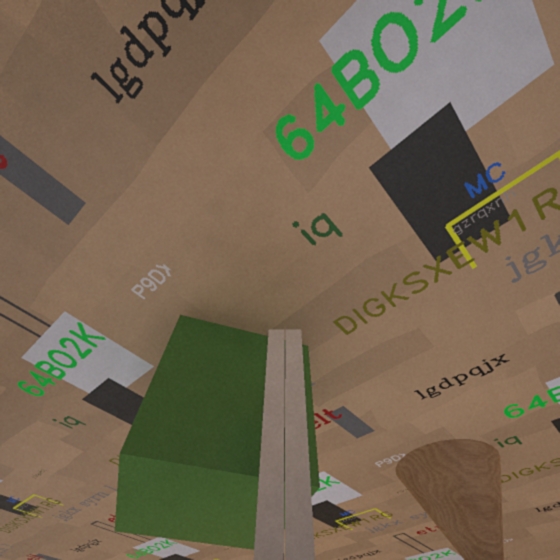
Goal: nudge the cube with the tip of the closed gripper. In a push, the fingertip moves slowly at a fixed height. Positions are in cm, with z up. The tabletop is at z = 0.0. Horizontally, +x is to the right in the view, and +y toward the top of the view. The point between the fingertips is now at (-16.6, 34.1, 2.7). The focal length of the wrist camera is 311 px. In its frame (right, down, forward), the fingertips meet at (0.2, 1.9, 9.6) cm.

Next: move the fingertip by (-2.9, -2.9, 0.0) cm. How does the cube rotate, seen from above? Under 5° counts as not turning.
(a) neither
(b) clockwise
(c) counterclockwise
c

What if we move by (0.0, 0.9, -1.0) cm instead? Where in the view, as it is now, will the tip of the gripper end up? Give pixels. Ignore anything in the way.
(285, 296)

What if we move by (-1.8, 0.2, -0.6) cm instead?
(230, 321)

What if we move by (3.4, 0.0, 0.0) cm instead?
(395, 342)

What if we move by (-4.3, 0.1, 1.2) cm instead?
(131, 368)

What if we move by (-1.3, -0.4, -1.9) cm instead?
(250, 310)

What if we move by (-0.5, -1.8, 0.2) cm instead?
(269, 384)

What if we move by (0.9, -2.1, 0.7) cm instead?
(312, 404)
